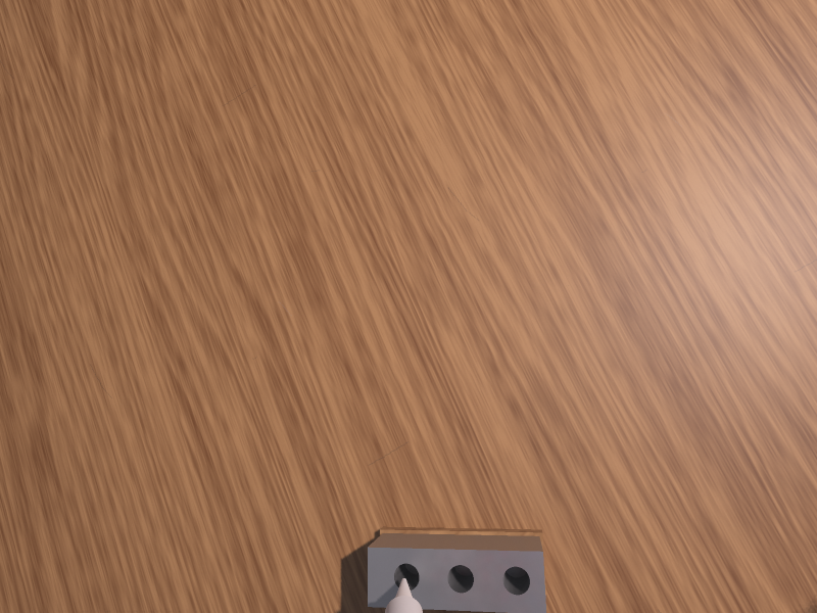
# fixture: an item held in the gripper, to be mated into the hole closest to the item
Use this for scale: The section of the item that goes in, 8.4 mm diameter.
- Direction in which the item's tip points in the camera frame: [0.00, 0.00, 1.00]
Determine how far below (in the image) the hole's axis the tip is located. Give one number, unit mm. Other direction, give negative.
0
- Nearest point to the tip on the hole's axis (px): (405, 579)
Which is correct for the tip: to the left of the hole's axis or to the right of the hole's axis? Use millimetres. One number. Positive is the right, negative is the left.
0
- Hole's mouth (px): (406, 577)
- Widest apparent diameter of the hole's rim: 28 px
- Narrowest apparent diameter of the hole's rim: 25 px
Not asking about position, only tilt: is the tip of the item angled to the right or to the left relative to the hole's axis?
Left
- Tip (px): (404, 580)
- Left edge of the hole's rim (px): (394, 576)
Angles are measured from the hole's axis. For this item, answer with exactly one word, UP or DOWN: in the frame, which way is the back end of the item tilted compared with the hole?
DOWN
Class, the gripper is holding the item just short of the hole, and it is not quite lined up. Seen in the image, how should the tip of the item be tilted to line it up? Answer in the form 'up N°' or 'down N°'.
down 10.3°
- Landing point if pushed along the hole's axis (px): (405, 578)
